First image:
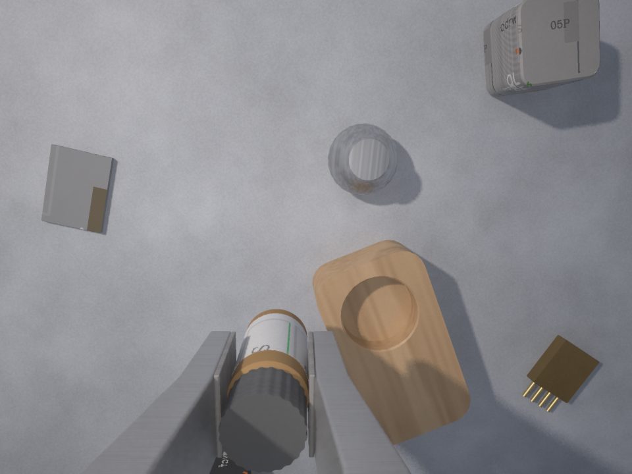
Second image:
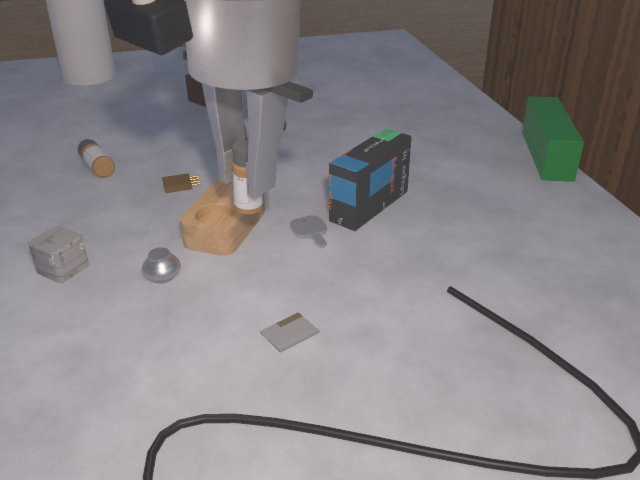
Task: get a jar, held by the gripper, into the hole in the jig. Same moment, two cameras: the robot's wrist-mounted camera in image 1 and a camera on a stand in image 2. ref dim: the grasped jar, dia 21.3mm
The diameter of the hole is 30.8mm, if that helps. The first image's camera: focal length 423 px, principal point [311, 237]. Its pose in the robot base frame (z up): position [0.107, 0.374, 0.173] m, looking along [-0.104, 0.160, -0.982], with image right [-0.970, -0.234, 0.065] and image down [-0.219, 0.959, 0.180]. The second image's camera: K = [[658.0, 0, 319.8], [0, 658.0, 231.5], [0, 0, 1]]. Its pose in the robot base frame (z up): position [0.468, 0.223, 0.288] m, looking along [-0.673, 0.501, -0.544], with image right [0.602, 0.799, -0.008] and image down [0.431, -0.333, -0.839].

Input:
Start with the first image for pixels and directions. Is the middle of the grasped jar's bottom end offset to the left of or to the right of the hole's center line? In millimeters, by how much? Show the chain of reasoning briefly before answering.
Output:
Leading end at [276, 335], hole at [380, 314]
Gap along the axis ≈ 20.2 mm
Pushed straight in, it lands at [277, 314]
Its miss has a component of 98.6 px left
Scale that way ≈ 2.51 px/mm
Offset = 98.6 / 2.51 = 39.3 mm
Answer: left, 39.3 mm

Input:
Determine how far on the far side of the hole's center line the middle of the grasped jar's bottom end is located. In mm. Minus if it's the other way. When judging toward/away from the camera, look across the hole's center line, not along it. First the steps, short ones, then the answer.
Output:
The first image: leading end at [276, 335], hole at [380, 314]
The second image: leading end at [248, 208], hole at [214, 213]
Let g be the gap along the axis, d the offset away from the first image's camera, and s the offset to the right in the first image
s ≈ -39.2 mm
In the first image it looks -12.2 mm out along the axis: 0.41 g + 0.88 d + 0.25 s = -12.2
In the second image it looks 0.8 mm out along the axis: 0.86 g + 0.42 d + 0.29 s = 0.8
Solving: g = 20.0 mm, d = -12.1 mm
Answer: -12.1

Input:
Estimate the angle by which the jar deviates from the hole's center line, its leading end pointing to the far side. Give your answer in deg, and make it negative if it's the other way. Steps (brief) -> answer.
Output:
Leading end at [276, 335]
50 mm back along its center line: [263, 427]
If it were straight, that would be at [273, 423]
The difference has a component of 0.8 px to the far side
At about 3.91 px/mm, that's 0.8 / 3.91 = 0.2 mm
Its tail end leans asin(0.2 / 50) = 0° that way
Answer: 0

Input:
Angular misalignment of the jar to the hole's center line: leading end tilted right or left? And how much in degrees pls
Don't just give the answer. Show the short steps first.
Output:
Leading end at [276, 335]
50 mm back along its center line: [263, 427]
If it were straight, that would be at [273, 423]
The difference has a component of 10.1 px left
At about 4.32 px/mm, that's 10.1 / 4.32 = 2.3 mm
Its tail end leans asin(2.3 / 50) = 3° that way, so its leading end points right
Answer: right, 3 degrees
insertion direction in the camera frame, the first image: [-0.06, -0.18, 0.98]
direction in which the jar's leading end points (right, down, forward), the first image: [-0.02, -0.20, 0.98]
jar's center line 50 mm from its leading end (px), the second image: [246, 148]
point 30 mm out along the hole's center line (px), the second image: [210, 180]
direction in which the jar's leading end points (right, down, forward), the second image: [-0.04, 0.83, 0.56]
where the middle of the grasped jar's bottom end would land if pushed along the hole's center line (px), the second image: [250, 231]
